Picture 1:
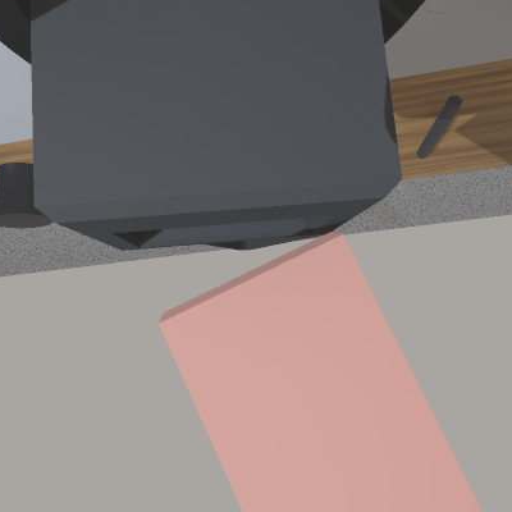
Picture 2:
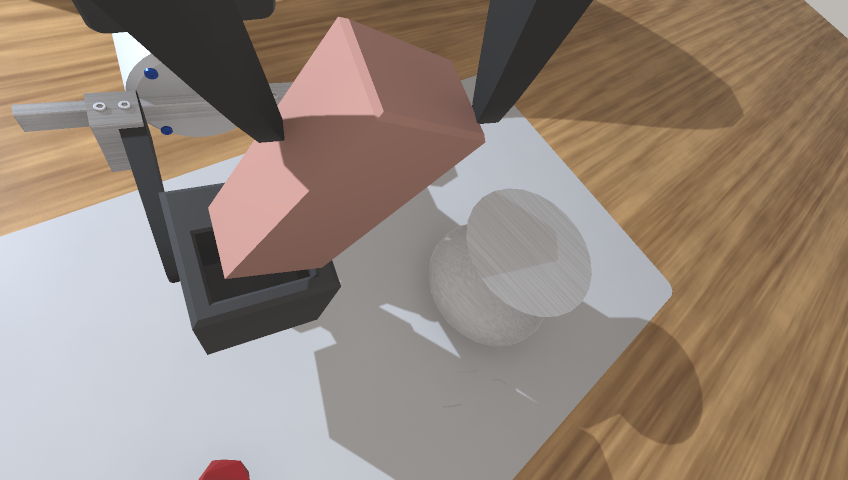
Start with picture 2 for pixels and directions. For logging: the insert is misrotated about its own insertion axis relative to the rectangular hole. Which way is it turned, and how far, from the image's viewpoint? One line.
clockwise 2 degrees
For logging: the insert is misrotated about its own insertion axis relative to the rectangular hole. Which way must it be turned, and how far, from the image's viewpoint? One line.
counterclockwise 2 degrees
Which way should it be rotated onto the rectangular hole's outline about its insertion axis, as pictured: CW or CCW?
CCW
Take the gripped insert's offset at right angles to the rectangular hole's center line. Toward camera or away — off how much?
1.9 mm away from the camera.
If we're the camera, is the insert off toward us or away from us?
away from us
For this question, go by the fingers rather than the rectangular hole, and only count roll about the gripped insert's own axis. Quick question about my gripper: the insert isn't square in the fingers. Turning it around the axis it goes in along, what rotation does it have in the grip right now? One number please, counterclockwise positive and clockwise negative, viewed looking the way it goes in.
17°
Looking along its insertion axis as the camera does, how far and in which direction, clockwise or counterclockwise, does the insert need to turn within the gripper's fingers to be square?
It needs to turn 17° clockwise in the fingers.
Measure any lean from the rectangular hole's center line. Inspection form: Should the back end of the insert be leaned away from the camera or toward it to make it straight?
The back end should be leaned 7° toward the camera.
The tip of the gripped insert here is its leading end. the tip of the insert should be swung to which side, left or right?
right
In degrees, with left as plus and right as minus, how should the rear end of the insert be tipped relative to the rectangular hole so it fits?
+20°
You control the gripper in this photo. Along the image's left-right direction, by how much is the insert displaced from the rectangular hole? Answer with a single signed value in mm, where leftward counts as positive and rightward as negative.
-2.6 mm
